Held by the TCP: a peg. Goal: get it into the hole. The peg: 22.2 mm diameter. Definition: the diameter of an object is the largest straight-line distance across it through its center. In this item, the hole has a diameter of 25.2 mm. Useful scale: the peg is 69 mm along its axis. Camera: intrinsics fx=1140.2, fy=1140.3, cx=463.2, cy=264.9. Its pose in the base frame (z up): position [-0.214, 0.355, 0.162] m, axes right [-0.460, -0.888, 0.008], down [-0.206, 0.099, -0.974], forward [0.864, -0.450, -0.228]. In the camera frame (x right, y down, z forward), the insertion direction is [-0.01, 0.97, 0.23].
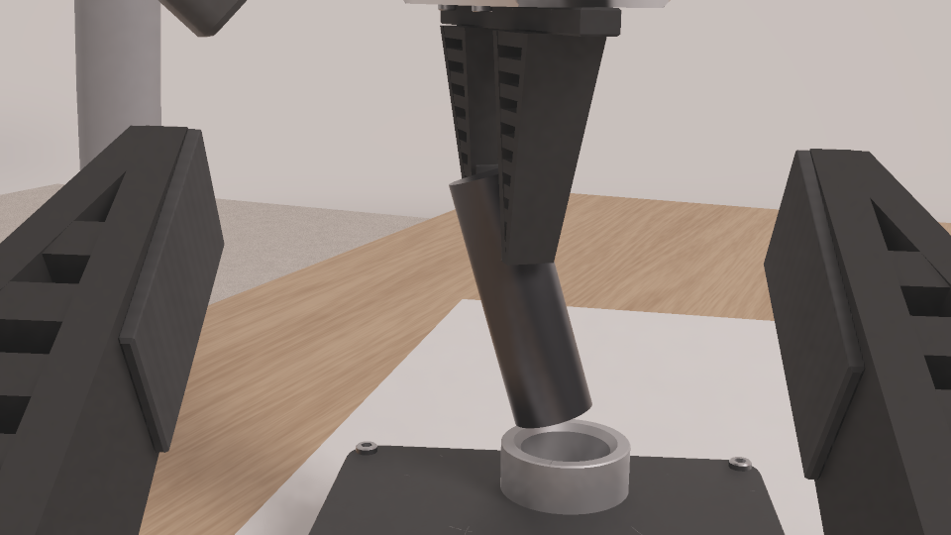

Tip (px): (553, 412)
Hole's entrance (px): (565, 441)
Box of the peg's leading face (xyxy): [515, 398, 592, 428]
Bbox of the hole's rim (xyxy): [520, 424, 610, 458]
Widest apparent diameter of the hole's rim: 89 px
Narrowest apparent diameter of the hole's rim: 34 px
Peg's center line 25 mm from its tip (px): (530, 327)
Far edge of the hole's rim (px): (565, 424)
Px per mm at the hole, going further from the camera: 1.3
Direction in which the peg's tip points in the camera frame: [0.27, 0.95, 0.14]
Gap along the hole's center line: 8.9 mm
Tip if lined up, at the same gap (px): (566, 411)
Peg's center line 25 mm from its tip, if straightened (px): (555, 326)
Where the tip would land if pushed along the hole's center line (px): (552, 442)
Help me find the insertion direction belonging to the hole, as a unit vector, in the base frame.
[0.00, 0.00, -1.00]
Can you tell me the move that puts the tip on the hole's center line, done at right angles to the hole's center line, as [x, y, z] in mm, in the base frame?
[-0.5, -3.9, 0.0]
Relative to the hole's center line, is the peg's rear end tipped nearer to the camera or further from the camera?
Further
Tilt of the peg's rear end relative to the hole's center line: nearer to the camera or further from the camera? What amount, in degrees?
Further, 3°
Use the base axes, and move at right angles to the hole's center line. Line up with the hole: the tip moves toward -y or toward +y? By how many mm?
-y, 3.9 mm
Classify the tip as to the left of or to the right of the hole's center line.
Left
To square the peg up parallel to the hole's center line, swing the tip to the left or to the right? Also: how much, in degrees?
Left, 16°
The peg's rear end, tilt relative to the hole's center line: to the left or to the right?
Left
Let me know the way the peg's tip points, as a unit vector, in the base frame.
[-0.19, -0.21, -0.96]
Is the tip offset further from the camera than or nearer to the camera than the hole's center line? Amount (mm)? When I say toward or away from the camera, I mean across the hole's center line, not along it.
Nearer, 1.6 mm
